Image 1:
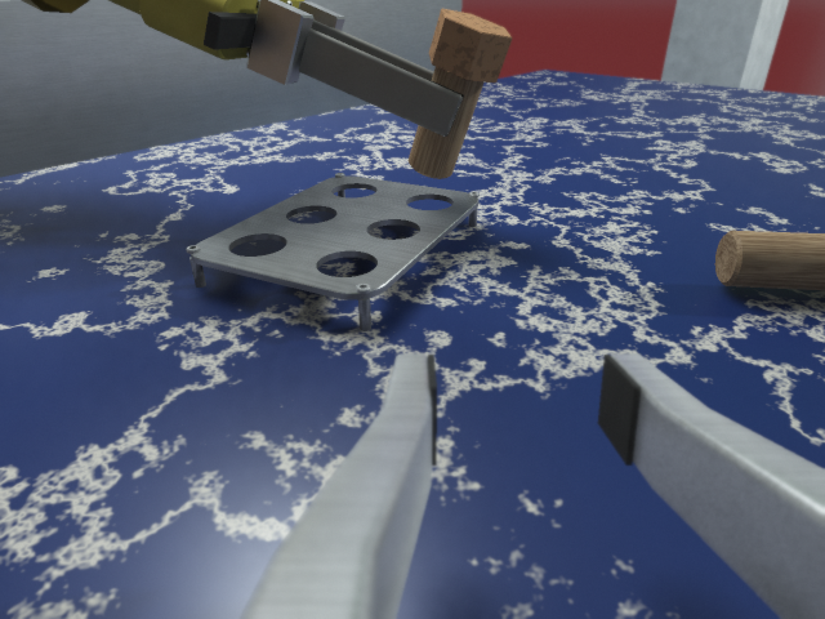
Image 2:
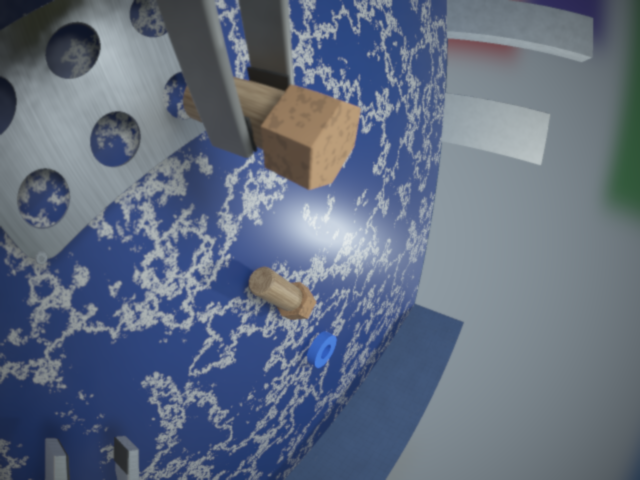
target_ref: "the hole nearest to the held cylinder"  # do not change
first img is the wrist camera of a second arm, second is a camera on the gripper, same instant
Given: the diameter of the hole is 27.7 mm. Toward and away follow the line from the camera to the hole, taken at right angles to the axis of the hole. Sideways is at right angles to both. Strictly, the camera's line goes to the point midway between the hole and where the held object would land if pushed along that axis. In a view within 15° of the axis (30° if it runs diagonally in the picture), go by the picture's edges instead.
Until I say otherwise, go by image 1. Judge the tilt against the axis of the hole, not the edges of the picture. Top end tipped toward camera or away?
toward

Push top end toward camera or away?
away

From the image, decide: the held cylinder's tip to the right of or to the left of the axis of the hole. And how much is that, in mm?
left, 0.2 mm

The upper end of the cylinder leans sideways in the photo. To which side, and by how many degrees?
Right, 16°

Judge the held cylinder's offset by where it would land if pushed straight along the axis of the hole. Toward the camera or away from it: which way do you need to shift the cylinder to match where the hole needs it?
Away

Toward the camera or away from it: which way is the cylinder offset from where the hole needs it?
Toward
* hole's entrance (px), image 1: (429, 202)
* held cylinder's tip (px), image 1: (429, 168)
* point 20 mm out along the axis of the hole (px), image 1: (429, 167)
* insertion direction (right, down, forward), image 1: [0.01, 0.86, 0.50]
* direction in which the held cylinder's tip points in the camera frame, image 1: [-0.27, 0.76, 0.59]
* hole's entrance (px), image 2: (185, 95)
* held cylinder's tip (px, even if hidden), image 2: (202, 94)
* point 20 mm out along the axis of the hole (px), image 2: (204, 92)
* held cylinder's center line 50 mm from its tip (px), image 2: (280, 123)
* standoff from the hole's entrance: 19.9 mm
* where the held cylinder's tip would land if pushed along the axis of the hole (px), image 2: (183, 97)
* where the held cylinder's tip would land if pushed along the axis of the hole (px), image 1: (429, 203)
